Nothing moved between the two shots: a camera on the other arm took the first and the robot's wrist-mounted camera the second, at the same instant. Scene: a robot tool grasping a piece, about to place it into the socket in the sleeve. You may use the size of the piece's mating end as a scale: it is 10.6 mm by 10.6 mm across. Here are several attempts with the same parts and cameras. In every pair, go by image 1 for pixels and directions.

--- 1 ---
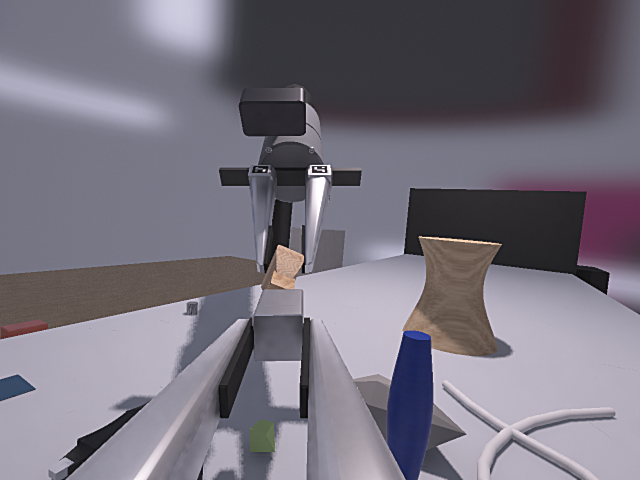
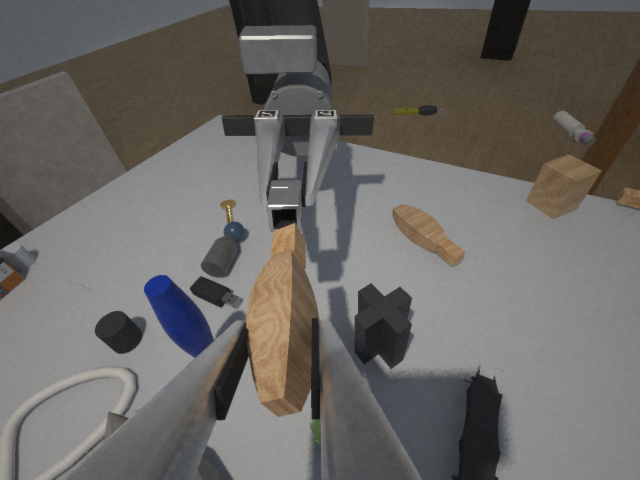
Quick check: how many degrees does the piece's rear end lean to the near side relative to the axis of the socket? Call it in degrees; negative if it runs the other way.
-1
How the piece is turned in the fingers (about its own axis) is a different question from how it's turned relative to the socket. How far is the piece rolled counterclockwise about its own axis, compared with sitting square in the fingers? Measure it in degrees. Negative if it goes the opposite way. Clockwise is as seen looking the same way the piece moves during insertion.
24
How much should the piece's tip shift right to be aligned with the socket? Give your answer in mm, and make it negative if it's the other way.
3
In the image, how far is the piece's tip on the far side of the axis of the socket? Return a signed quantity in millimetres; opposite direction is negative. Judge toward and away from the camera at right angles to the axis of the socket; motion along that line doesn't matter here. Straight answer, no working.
1
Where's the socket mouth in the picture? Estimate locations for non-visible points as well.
(283, 308)
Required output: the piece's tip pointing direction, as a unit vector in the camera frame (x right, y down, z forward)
[0.04, 0.17, -0.99]
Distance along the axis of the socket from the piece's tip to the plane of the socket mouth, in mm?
12 mm

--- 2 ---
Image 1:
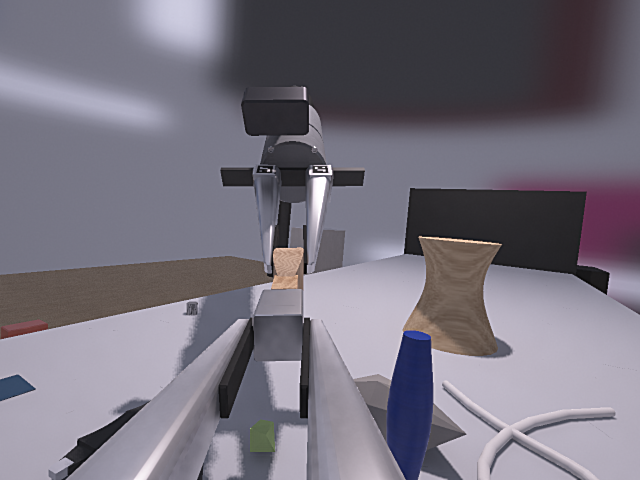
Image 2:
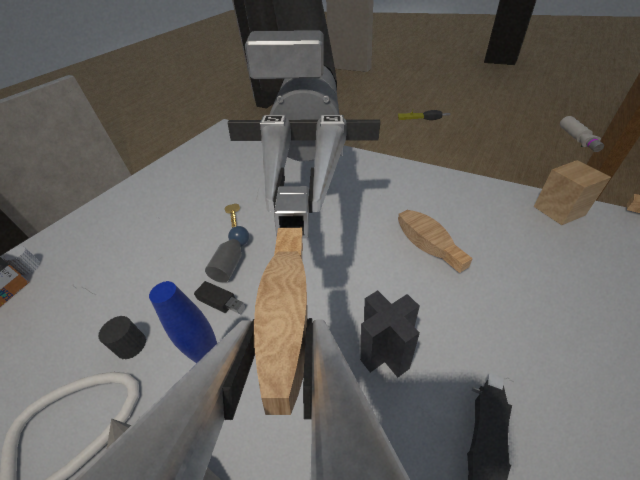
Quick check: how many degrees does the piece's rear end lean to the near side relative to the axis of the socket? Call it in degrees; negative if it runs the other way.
0
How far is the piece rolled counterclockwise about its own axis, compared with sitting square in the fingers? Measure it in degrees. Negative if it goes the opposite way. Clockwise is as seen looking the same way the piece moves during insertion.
0
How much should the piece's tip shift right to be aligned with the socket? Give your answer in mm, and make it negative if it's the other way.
0
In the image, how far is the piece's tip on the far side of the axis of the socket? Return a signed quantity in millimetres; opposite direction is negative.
0
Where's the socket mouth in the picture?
(283, 308)
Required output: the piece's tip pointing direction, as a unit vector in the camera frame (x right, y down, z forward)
[0.03, 0.18, -0.98]
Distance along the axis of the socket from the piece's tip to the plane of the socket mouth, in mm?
8 mm

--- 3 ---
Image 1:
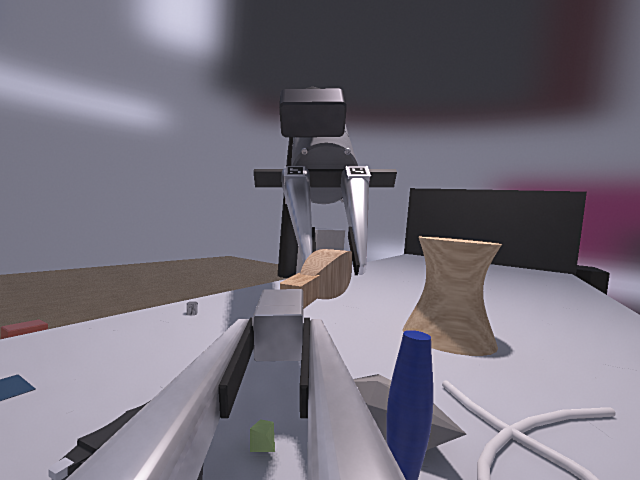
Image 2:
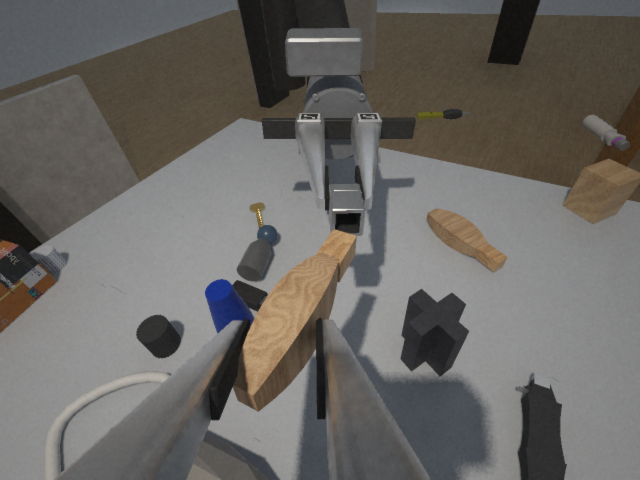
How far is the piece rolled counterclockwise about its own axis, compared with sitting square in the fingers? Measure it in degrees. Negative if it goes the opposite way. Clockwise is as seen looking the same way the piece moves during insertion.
0
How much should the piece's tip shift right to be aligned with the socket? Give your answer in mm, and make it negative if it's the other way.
-2
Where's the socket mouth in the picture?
(283, 308)
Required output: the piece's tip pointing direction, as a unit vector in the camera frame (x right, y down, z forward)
[-0.41, 0.14, -0.90]
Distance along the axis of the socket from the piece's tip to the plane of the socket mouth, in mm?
13 mm

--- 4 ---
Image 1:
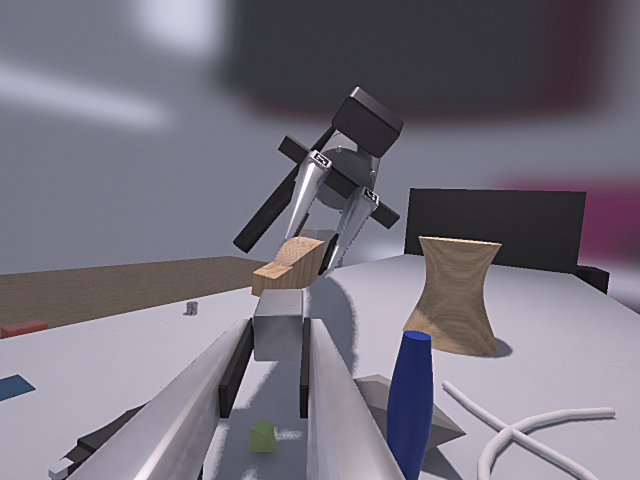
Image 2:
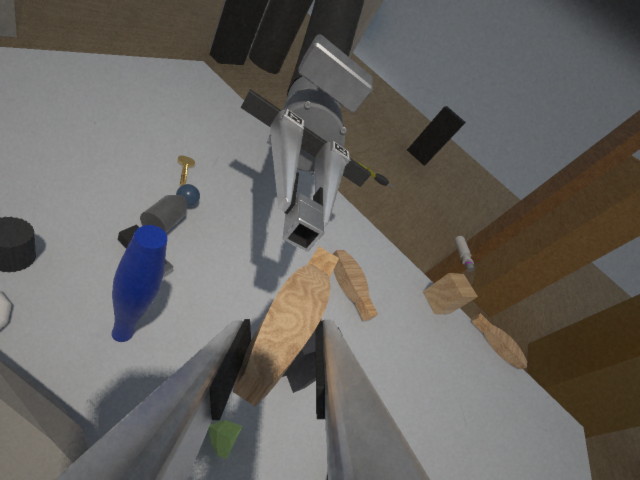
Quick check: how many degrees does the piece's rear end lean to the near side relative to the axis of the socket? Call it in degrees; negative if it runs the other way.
7
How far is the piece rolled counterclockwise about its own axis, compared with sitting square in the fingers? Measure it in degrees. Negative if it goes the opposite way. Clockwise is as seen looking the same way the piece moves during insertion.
-28
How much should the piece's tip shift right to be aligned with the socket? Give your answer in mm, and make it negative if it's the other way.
10
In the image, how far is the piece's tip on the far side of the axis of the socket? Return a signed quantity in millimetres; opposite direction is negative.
-1
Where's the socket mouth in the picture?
(283, 308)
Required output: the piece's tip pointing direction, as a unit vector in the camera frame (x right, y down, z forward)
[-0.34, 0.19, -0.92]
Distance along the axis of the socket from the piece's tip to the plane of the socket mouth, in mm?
15 mm

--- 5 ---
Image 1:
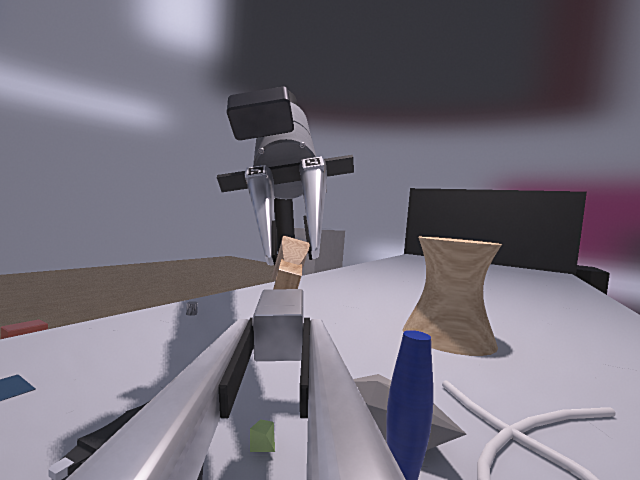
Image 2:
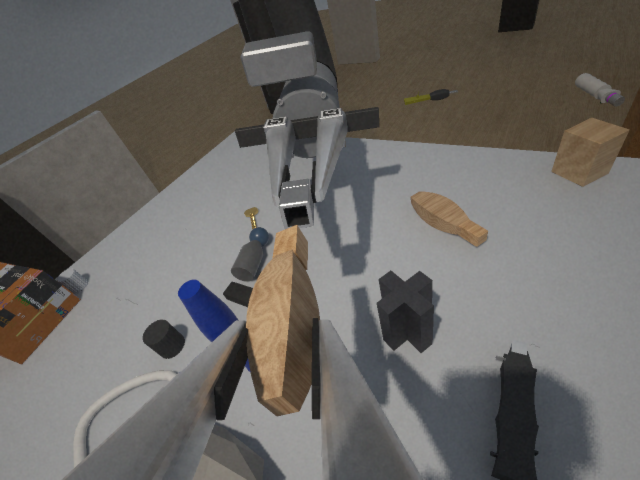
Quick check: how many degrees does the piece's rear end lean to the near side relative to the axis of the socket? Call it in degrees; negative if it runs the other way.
0
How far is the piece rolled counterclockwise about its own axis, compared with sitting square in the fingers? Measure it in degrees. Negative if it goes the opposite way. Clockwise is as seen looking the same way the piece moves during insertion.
25
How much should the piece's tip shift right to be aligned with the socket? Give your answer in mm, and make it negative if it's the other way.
0
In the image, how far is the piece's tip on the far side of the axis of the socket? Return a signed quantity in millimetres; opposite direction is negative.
-3
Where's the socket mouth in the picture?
(283, 308)
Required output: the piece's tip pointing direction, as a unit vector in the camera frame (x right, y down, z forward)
[0.03, 0.18, -0.98]
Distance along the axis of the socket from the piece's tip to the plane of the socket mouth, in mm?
21 mm
